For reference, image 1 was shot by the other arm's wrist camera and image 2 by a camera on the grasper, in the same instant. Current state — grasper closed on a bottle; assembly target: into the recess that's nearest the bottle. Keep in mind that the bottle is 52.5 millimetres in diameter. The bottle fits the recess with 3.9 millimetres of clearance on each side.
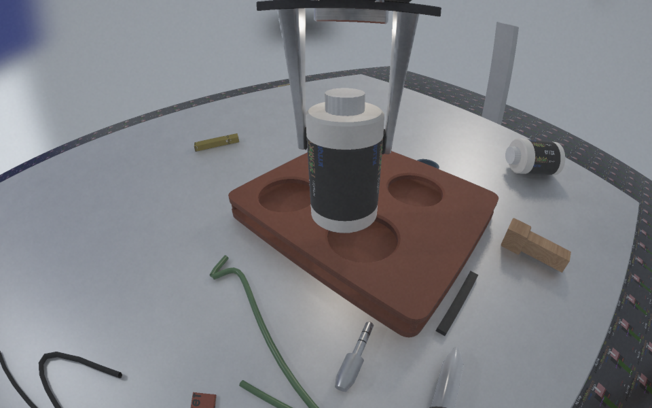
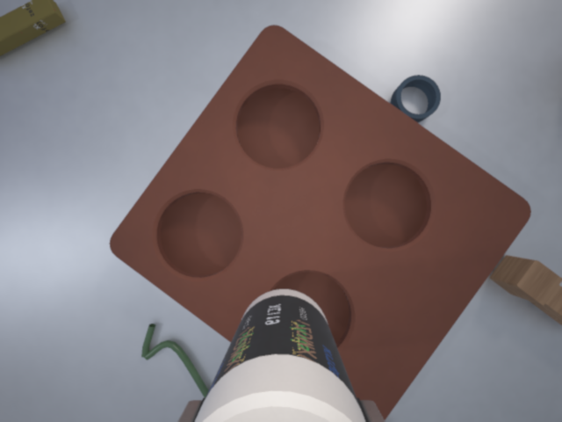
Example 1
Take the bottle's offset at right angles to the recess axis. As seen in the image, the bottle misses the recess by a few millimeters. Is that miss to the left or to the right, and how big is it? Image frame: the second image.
To the left, 16.7 mm
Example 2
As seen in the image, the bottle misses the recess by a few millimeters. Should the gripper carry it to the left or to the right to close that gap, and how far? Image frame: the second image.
To the right, 16.7 mm
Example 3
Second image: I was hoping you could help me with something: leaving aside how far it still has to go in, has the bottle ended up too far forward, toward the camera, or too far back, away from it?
forward
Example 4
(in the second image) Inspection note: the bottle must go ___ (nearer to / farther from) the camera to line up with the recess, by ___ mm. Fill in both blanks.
Farther from, 2.1 mm
